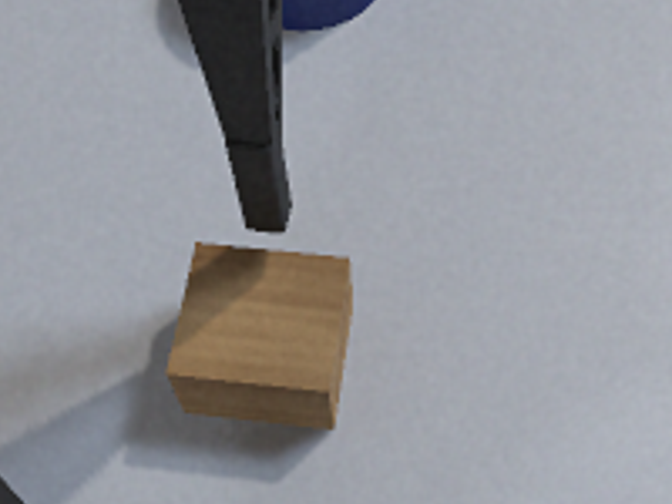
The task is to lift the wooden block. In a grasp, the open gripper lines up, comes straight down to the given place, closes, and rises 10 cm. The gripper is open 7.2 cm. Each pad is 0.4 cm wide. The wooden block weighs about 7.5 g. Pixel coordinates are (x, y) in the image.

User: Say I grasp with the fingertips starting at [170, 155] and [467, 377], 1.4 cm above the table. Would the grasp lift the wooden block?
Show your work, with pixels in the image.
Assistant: Way in: clear.
The fingers overlap it by 0.3 cm from their tips.
They only catch its edge, so the first finger pushes it aside.
Answer: No.
